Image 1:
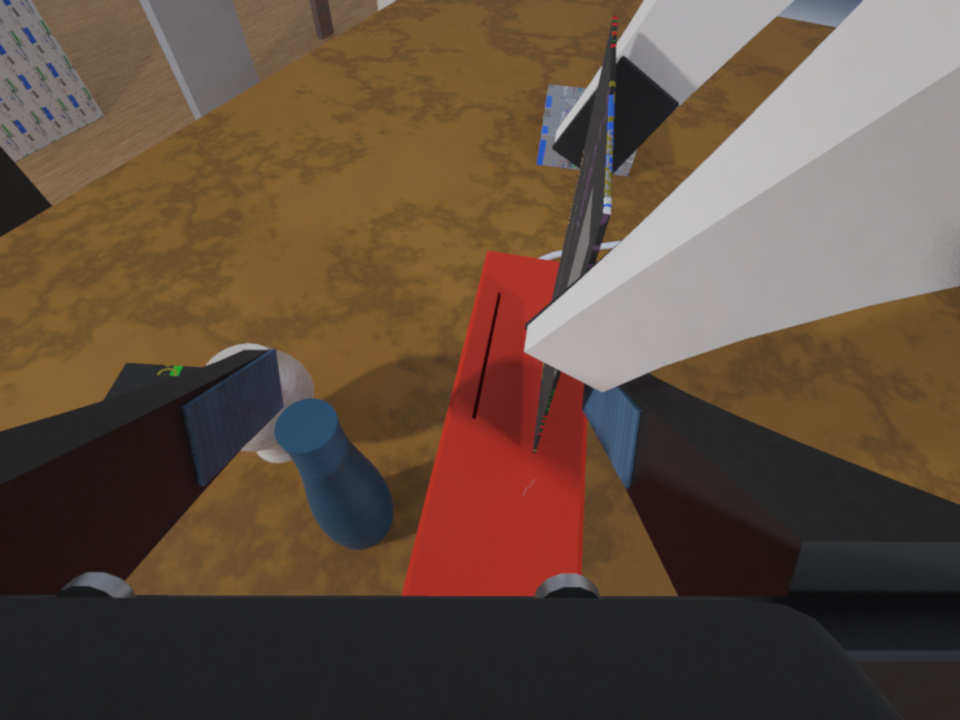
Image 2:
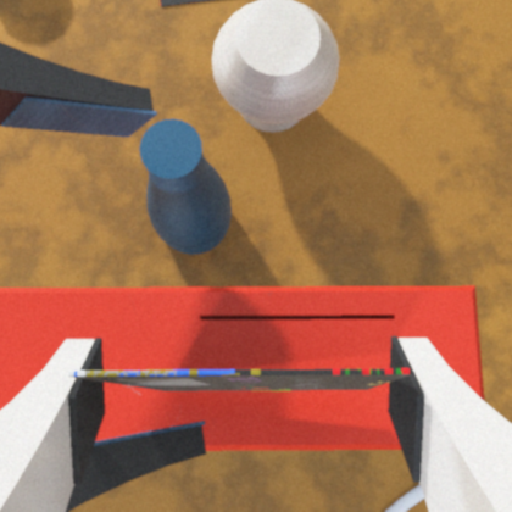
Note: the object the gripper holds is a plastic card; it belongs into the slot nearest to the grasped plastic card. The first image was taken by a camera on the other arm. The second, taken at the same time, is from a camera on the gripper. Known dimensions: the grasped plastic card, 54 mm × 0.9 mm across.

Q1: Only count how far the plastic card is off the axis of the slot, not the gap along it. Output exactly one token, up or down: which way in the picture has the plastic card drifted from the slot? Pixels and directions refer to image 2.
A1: down
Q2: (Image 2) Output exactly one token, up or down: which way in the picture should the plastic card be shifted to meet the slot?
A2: up
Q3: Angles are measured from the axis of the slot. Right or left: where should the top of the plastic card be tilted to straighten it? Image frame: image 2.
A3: right
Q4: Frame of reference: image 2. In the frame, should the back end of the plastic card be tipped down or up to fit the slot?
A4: down
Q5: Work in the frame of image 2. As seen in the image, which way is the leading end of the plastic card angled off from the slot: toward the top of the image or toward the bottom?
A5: bottom
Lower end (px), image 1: [543, 373]
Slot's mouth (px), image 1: [488, 349]
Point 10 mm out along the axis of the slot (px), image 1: [490, 330]
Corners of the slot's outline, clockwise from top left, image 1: [497, 294], [501, 294], [476, 416], [472, 415]
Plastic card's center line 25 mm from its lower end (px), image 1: [554, 327]
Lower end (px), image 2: [264, 388]
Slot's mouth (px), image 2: [297, 317]
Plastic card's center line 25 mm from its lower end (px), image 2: [259, 385]
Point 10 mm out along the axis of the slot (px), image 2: [299, 314]
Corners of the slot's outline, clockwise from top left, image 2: [203, 315], [391, 314], [391, 319], [203, 320]
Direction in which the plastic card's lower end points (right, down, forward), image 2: [0.07, 0.29, 0.95]
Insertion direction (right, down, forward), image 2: [-0.01, 0.26, 0.97]
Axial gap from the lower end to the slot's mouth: 4.6 mm
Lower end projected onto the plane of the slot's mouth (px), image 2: [264, 388]
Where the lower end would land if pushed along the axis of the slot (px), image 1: [540, 381]
